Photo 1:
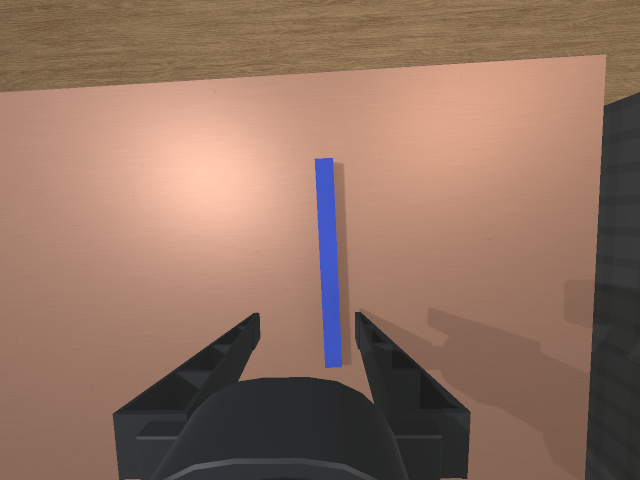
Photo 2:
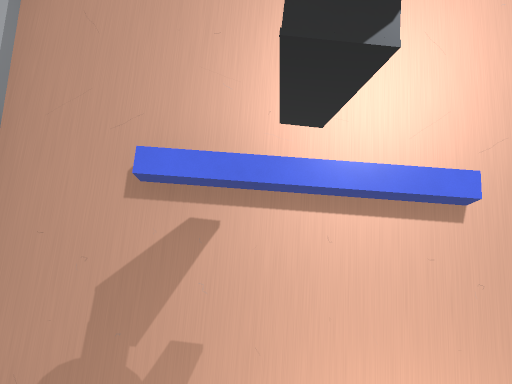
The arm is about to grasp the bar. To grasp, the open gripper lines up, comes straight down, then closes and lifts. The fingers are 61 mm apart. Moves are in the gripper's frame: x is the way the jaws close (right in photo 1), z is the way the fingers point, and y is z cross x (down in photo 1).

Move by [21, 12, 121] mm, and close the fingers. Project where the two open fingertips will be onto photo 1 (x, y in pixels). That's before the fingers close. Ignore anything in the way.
[304, 289] and [359, 288]

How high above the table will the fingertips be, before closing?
14 mm

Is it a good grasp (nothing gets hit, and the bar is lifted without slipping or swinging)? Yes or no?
Yes

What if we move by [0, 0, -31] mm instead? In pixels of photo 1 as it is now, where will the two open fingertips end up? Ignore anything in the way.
[246, 350] and [362, 349]

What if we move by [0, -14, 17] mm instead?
[265, 296] and [351, 295]

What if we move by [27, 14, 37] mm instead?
[306, 321] and [383, 321]

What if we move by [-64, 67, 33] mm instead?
[194, 388] and [269, 388]
